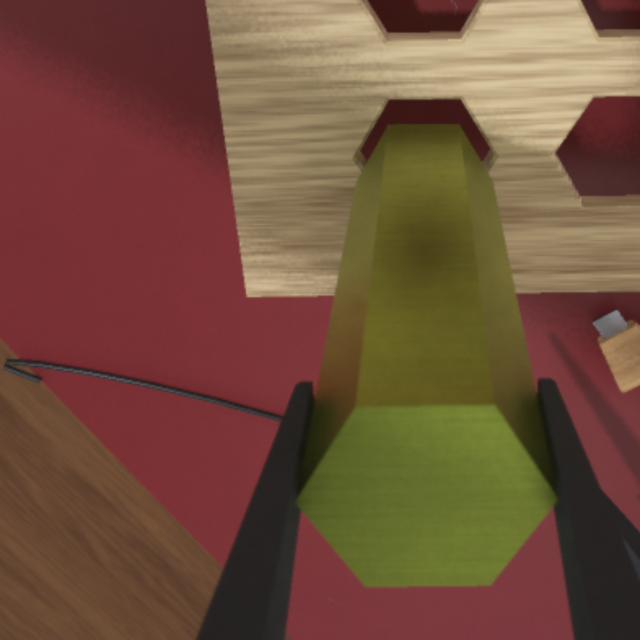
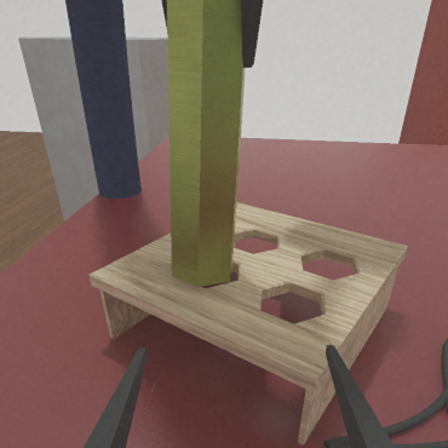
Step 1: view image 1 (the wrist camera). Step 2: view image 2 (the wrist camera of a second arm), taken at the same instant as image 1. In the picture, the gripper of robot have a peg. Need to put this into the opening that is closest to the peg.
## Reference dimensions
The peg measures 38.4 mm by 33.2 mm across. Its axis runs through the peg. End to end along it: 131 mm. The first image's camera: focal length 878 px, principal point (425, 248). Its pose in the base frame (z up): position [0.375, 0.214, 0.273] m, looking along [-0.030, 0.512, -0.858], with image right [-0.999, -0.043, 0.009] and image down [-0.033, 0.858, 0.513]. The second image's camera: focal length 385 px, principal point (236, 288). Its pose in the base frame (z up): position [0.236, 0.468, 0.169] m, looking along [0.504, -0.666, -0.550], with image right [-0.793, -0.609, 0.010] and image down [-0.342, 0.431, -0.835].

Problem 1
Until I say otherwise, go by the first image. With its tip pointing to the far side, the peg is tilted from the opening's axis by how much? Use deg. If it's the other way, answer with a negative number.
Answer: 5.8
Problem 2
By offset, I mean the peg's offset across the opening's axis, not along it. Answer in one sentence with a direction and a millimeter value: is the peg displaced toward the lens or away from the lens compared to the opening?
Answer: It is displaced 6.5 mm away from the lens.
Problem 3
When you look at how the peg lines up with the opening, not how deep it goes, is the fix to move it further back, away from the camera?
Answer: No
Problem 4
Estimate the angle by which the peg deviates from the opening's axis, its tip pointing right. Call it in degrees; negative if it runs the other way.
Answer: 0.2
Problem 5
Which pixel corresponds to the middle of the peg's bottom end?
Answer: (424, 181)
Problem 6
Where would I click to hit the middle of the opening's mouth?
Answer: (425, 157)
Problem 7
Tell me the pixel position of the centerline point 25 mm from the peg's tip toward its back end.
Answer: (424, 216)
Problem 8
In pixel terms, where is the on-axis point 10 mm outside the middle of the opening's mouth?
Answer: (425, 173)
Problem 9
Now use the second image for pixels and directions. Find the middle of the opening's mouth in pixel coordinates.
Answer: (210, 270)
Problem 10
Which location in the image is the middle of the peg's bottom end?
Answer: (203, 271)
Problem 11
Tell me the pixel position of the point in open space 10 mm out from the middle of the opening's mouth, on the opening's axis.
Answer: (210, 255)
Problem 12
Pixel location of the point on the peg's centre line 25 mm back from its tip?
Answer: (204, 231)
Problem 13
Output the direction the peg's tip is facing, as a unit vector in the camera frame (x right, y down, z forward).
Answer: [-0.06, 0.88, 0.48]
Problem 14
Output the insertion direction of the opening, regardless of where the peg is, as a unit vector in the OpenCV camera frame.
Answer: [-0.01, 0.83, 0.55]
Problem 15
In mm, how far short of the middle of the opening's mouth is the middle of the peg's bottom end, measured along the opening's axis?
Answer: 1.9 mm
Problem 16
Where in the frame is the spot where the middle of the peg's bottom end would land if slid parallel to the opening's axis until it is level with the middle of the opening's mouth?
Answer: (203, 274)
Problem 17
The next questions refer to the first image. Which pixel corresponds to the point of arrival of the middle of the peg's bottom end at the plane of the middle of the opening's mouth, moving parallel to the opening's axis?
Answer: (424, 178)
